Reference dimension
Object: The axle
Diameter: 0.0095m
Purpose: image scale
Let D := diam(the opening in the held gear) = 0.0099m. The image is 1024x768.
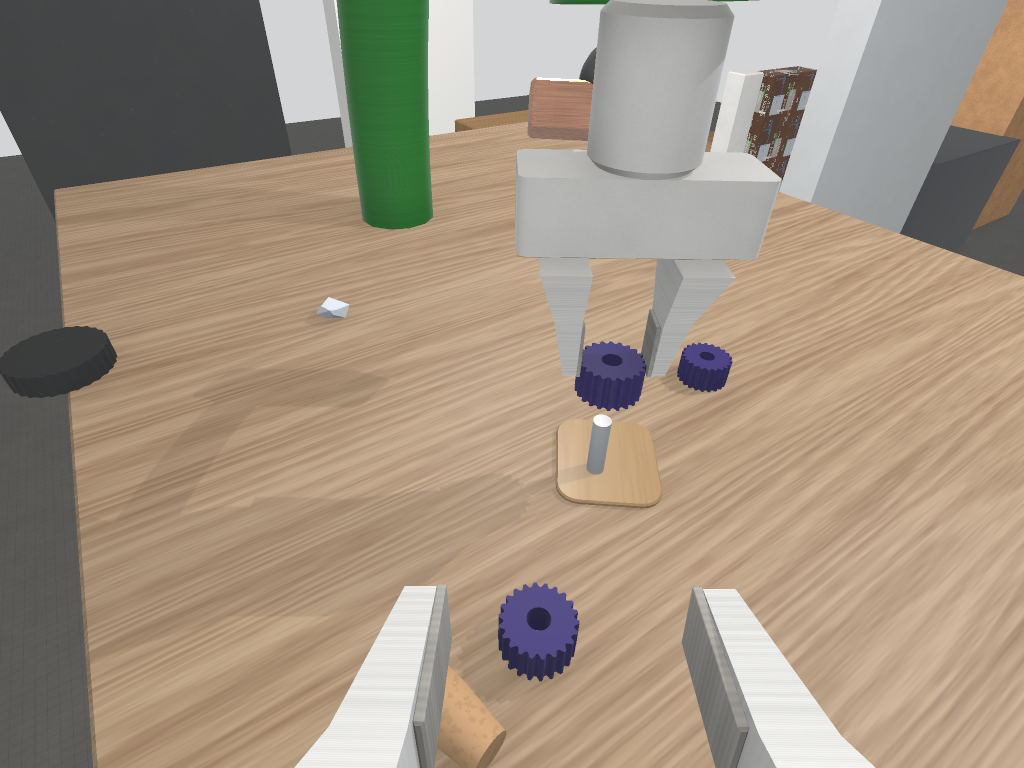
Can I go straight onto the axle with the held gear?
Yes. It's lined up and straight, so push it straight on.
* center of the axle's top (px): [602, 420]
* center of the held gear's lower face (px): [607, 389]
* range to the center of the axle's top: 29.0 cm
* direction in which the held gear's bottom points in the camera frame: [-0.02, 0.79, 0.61]
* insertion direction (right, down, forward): [-0.02, 0.79, 0.61]
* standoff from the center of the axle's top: 19.9 mm
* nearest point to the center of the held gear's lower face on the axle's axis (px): [607, 389]
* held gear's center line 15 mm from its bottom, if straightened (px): [611, 364]
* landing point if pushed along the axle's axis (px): [602, 420]
